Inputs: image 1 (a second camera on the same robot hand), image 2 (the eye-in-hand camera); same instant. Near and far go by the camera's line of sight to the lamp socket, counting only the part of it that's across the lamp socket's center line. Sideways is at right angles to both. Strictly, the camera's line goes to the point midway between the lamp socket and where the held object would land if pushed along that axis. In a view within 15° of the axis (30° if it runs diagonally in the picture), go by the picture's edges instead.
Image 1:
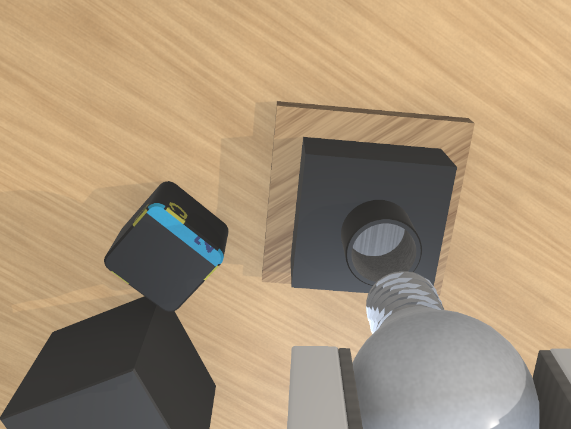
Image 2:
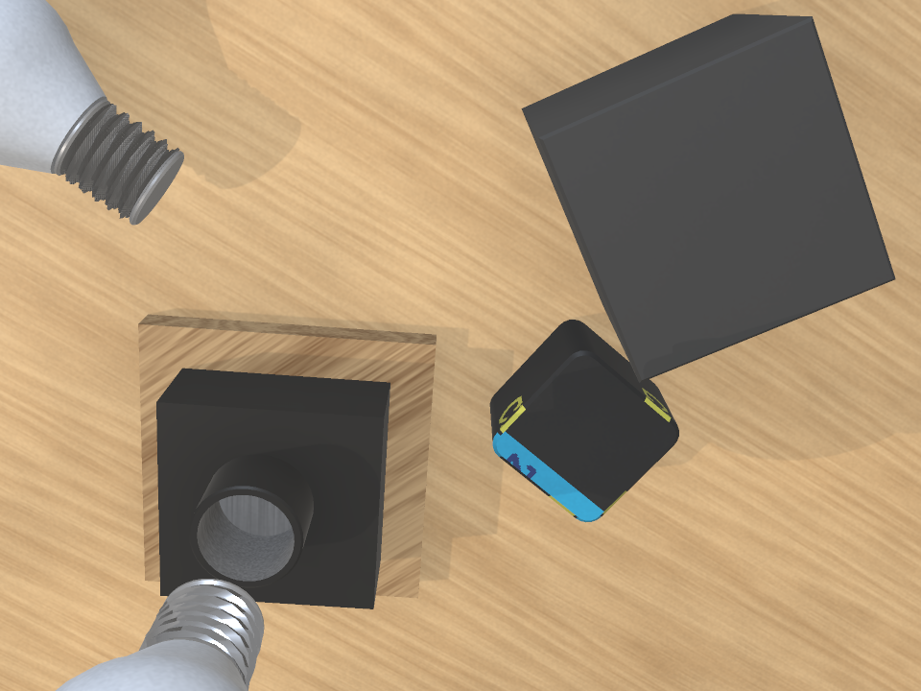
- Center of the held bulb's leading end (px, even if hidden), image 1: (400, 301)
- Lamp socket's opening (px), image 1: (383, 253)
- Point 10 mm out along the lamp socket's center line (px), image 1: (389, 269)
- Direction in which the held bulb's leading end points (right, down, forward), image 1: [-0.01, -0.37, 0.93]
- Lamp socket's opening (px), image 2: (245, 538)
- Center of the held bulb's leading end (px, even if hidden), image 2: (212, 622)
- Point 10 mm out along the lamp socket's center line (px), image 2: (234, 567)
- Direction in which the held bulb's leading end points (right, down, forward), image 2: [0.00, -0.31, 0.95]
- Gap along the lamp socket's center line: 0.027 m
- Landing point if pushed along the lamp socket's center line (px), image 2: (246, 538)
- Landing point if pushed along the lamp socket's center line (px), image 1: (383, 253)
